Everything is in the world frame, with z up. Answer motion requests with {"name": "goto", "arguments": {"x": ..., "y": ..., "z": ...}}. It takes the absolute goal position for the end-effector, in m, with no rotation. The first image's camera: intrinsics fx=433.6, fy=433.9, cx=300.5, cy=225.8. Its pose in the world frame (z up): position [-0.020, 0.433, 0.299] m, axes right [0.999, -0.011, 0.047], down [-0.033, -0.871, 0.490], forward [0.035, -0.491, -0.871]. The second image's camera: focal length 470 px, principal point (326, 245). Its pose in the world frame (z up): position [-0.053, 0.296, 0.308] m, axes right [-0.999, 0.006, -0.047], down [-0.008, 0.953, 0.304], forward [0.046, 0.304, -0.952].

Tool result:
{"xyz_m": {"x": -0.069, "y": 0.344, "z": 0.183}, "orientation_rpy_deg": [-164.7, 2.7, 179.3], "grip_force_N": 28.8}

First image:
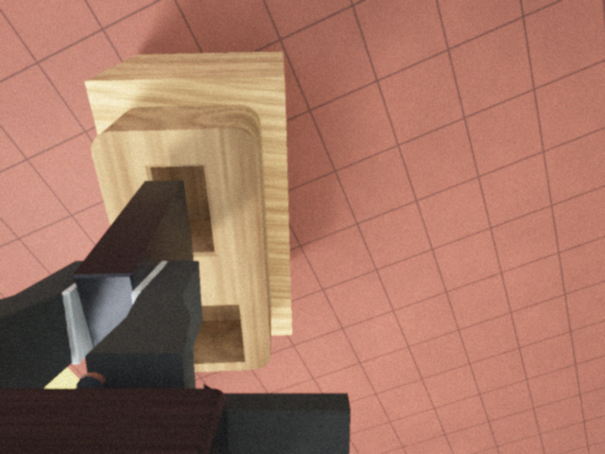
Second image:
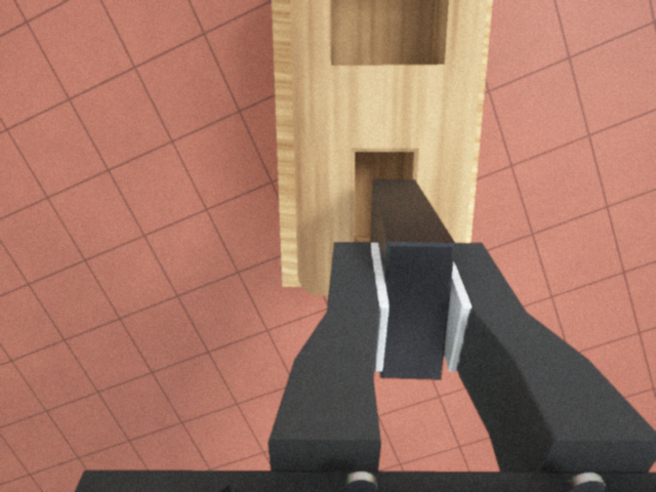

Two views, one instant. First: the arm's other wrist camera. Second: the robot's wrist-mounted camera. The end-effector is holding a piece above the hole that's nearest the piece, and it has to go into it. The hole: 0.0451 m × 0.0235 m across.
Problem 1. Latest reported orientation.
[-164.7, 2.7, 179.3]

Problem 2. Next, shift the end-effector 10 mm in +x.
{"name": "goto", "arguments": {"x": -0.059, "y": 0.344, "z": 0.183}}

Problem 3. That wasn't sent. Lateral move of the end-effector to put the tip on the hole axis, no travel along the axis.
{"name": "goto", "arguments": {"x": -0.067, "y": 0.340, "z": 0.183}}
